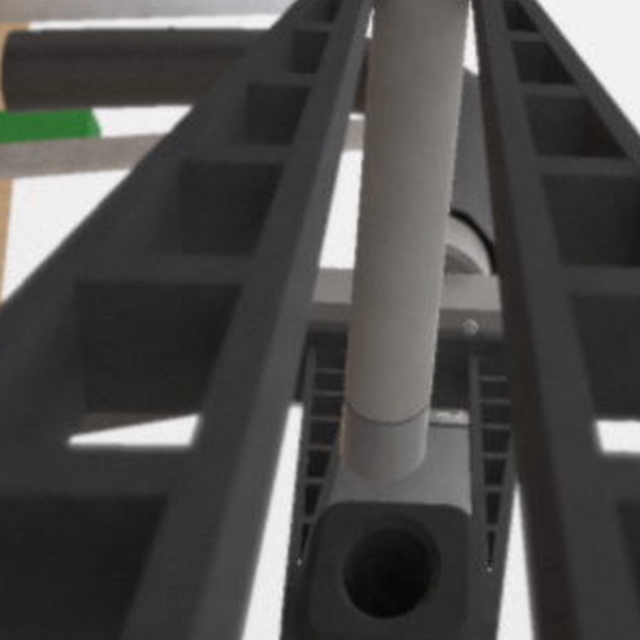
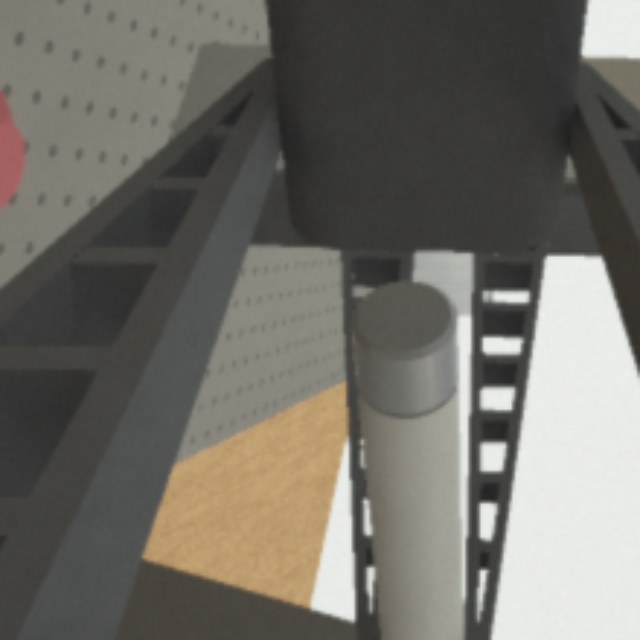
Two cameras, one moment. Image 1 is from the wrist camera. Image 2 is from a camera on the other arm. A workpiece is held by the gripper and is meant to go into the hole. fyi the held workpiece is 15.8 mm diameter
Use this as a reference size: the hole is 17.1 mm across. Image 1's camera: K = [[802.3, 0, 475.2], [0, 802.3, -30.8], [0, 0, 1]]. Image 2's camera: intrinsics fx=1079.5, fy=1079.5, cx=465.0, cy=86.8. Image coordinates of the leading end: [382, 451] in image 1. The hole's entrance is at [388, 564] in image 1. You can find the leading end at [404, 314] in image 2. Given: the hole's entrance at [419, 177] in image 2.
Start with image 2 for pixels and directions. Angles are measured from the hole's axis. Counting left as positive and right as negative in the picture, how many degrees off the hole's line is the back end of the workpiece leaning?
-2°
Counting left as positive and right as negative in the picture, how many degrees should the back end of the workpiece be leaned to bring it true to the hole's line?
2°
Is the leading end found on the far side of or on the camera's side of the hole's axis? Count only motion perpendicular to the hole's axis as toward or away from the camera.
Camera's side
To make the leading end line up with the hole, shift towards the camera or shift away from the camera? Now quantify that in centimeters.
Away, 0.27 cm
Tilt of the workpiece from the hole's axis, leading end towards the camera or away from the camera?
Away
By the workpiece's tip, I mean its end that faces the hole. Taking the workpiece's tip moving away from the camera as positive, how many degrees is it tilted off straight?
7°
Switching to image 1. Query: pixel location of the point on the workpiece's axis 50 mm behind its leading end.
[404, 206]
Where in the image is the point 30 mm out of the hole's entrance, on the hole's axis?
[392, 447]
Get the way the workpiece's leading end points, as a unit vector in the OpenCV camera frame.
[-0.10, 0.97, 0.21]
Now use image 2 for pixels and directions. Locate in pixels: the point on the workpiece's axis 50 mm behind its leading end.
[416, 519]
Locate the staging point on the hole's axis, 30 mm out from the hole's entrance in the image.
[418, 317]
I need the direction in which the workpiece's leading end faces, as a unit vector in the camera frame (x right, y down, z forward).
[-0.01, -0.83, -0.56]
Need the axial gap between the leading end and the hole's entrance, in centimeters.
2.58 cm
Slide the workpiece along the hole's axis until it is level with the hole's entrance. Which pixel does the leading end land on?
[403, 192]
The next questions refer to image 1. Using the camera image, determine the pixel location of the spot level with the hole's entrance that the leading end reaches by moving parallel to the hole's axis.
[379, 550]
